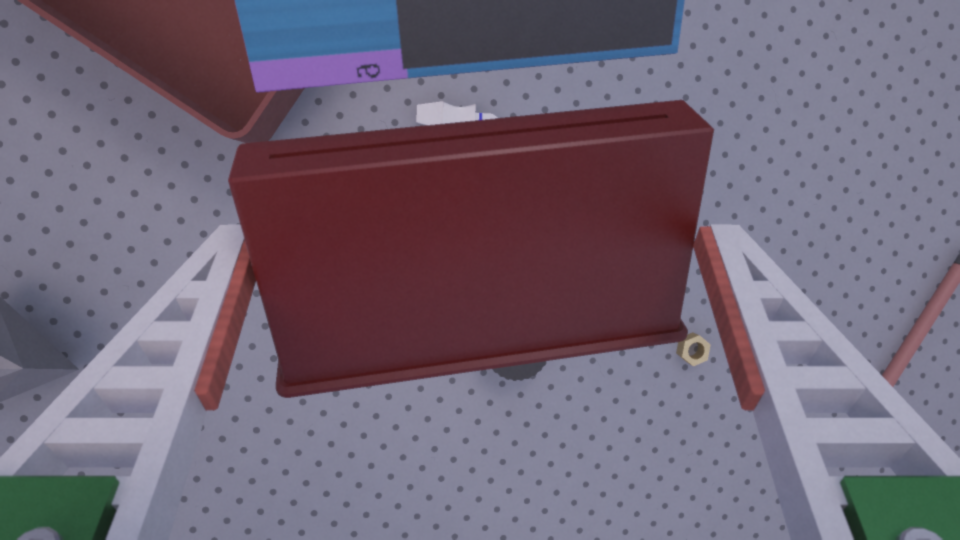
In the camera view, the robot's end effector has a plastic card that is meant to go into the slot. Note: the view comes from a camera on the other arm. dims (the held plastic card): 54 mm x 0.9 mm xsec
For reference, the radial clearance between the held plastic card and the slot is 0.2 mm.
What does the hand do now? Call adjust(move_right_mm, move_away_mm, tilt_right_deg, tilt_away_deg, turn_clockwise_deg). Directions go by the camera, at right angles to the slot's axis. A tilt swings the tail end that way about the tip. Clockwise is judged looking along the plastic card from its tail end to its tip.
adjust(-0.2, 0.0, 0, 0, 0)
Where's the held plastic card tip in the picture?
(473, 71)
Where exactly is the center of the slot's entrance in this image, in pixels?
(475, 135)
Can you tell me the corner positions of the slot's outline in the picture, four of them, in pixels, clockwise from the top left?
(278, 153), (658, 114), (662, 118), (277, 158)
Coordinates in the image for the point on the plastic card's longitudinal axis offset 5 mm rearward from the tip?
(472, 32)
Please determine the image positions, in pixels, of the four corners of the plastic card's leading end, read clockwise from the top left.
(268, 89), (664, 52), (667, 55), (268, 92)
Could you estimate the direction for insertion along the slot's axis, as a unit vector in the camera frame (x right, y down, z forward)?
[0.03, 0.82, 0.58]
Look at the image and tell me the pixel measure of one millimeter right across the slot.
7.4
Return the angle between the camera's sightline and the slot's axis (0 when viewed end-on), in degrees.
65
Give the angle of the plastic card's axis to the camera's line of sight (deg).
70
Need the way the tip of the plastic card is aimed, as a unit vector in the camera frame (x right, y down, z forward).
[0.03, 0.82, 0.58]
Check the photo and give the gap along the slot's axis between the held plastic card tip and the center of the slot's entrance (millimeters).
9
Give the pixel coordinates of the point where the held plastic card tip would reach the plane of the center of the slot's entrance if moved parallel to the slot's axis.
(476, 135)
